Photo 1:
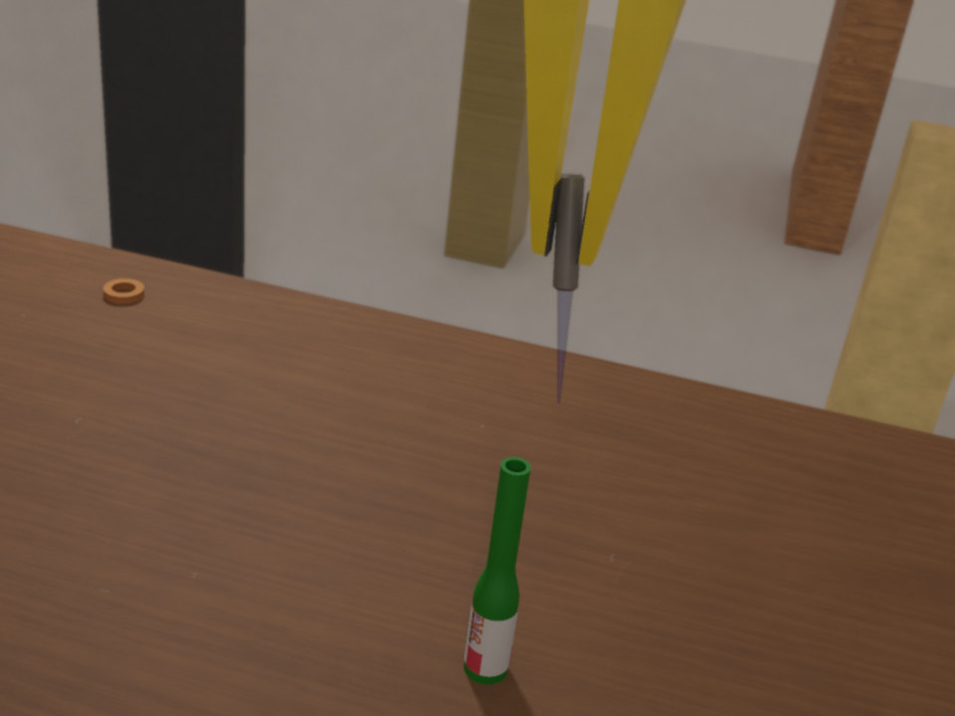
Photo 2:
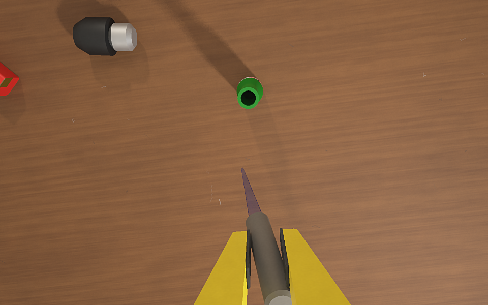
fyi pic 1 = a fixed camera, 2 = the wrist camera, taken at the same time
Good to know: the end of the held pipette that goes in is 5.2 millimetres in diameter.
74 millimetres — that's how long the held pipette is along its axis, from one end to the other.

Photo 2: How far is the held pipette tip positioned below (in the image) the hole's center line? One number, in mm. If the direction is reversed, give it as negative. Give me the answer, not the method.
29.8
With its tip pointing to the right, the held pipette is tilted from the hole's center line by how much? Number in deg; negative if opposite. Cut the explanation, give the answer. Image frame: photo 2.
-10
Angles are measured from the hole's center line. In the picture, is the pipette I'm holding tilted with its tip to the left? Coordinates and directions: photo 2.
Yes
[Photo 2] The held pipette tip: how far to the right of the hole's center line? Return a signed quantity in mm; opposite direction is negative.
-2.4
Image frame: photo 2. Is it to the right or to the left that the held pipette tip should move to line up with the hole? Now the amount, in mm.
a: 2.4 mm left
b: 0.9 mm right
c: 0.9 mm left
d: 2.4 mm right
d
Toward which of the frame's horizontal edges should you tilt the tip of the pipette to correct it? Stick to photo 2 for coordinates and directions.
Toward the bottom edge
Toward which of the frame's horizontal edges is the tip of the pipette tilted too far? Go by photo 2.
Toward the top edge
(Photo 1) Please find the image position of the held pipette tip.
x=558, y=403
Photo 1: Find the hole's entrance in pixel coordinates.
x=515, y=466
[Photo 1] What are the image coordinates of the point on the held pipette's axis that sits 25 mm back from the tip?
x=562, y=328
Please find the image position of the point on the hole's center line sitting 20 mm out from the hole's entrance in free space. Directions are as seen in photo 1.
x=523, y=411
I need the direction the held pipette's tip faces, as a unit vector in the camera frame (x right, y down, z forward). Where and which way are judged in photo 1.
[-0.04, 0.97, 0.24]
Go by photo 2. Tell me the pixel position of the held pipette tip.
x=242, y=168
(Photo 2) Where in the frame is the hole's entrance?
x=248, y=98
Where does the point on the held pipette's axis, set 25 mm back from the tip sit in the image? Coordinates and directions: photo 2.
x=251, y=200
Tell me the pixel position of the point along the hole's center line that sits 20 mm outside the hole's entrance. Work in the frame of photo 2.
x=247, y=101
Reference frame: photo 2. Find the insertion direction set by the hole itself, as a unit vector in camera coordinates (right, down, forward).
[0.02, -0.22, 0.98]
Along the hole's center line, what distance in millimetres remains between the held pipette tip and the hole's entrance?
7.3 mm
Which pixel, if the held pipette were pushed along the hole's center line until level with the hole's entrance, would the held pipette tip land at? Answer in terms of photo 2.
x=242, y=164
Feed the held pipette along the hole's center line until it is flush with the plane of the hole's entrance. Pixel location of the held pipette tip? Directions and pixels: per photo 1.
x=555, y=422
